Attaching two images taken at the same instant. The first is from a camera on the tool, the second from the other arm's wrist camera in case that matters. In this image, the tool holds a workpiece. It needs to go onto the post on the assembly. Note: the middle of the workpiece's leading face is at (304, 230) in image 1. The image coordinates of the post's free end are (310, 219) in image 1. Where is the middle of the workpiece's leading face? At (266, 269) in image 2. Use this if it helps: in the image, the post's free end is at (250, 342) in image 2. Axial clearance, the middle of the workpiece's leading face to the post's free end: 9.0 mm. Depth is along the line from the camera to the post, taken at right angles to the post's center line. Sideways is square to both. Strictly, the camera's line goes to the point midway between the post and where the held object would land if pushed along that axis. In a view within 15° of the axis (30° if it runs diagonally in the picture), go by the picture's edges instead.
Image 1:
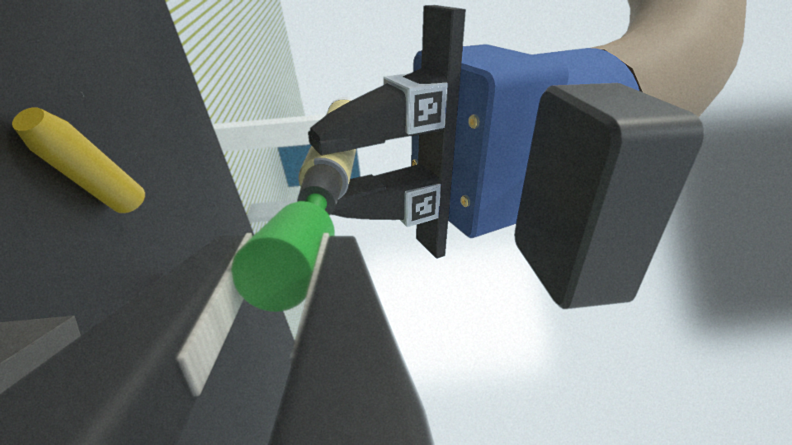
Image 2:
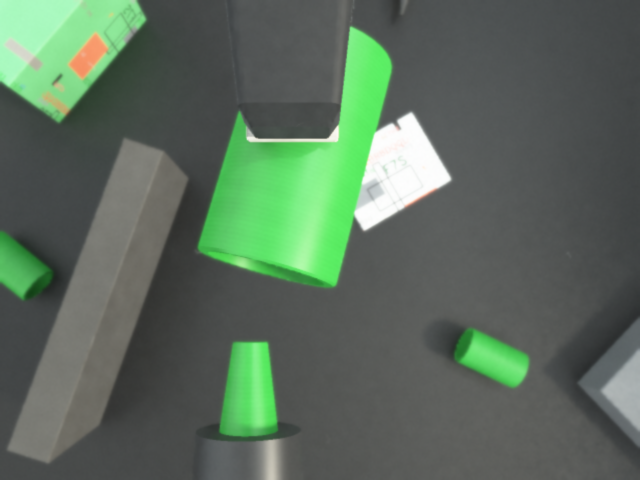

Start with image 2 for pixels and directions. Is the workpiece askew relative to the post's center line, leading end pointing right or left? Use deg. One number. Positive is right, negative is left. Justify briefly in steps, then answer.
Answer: Leading end at (266, 269)
10 mm back along its center line: (287, 194)
If it were straight, that would be at (267, 191)
The difference has a component of 20.1 px right
At about 7.86 px/mm, that's 20.1 / 7.86 = 2.6 mm
Its rear end leans asin(2.6 / 10) = 15° that way, so its leading end points left
=> -15
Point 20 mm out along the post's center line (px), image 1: (297, 259)
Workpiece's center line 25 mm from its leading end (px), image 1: (278, 267)
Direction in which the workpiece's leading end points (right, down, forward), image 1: [0.02, -0.31, 0.95]
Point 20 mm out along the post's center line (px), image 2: (253, 183)
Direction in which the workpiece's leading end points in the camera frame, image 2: [-0.25, 0.95, -0.16]
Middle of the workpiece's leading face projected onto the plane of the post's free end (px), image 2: (265, 342)
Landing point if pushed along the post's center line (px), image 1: (310, 214)
